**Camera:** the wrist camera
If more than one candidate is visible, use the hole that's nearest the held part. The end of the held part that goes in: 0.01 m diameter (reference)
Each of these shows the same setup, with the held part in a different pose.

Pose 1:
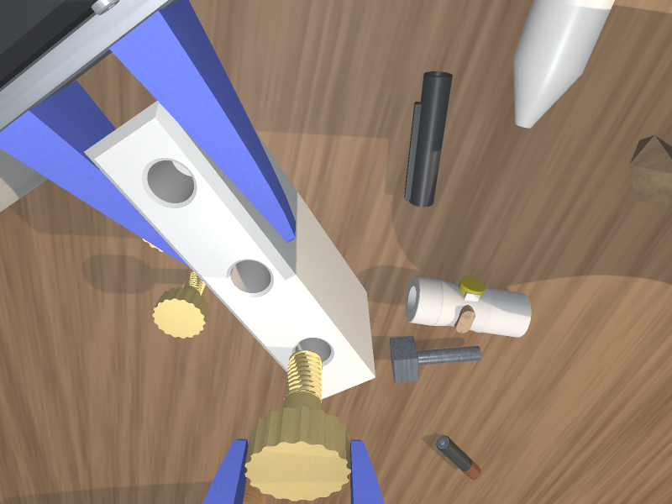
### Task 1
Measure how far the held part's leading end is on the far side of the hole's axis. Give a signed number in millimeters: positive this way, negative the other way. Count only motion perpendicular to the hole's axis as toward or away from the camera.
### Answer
3.0
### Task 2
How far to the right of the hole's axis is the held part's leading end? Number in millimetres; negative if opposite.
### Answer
-2.1
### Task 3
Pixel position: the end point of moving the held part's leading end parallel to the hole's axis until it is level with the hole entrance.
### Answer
(305, 360)

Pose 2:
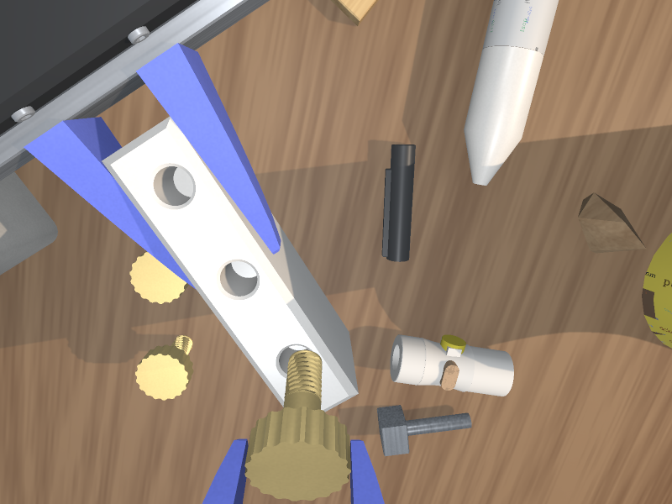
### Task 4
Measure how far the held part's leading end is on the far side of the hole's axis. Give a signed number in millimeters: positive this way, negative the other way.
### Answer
-1.9
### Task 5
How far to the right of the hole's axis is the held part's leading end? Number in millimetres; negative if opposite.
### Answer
2.6
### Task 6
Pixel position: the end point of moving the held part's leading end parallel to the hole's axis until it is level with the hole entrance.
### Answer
(305, 357)

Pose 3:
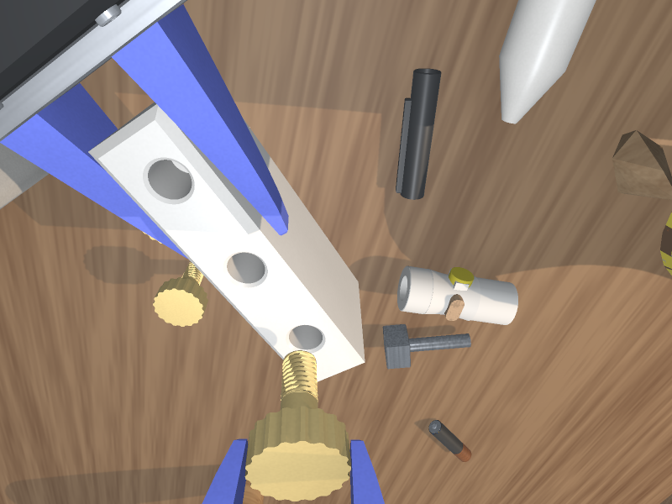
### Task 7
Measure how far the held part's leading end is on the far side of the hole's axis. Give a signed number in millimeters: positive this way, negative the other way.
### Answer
0.8
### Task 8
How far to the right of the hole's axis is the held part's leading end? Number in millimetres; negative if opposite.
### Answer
-1.3
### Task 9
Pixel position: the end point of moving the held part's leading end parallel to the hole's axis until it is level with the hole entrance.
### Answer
(301, 341)
